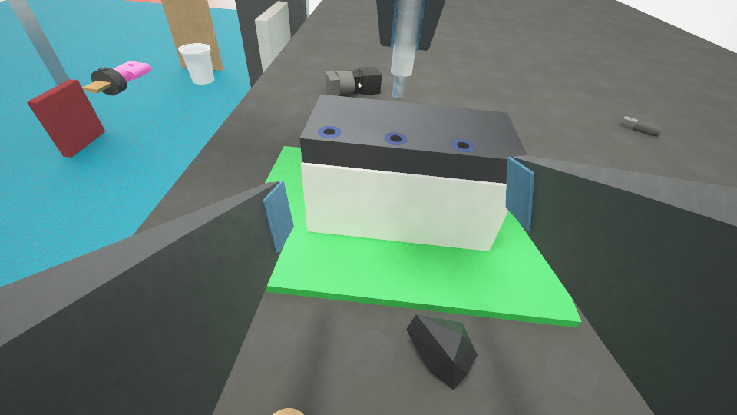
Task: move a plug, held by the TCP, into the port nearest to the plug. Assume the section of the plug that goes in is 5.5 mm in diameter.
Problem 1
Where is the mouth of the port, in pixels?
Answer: (395, 138)
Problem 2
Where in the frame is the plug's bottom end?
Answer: (397, 97)
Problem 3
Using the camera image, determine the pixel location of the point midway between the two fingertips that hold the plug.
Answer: (405, 43)
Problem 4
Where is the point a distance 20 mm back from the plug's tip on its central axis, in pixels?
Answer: (404, 50)
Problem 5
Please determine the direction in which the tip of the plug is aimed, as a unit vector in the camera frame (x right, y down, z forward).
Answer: [-0.07, 0.76, 0.65]
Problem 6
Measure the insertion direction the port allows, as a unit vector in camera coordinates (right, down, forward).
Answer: [-0.06, 0.73, 0.68]
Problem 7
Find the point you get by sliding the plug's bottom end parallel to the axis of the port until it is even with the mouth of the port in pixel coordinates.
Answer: (392, 138)
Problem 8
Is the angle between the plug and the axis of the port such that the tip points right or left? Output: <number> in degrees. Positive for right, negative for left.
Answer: -0.5
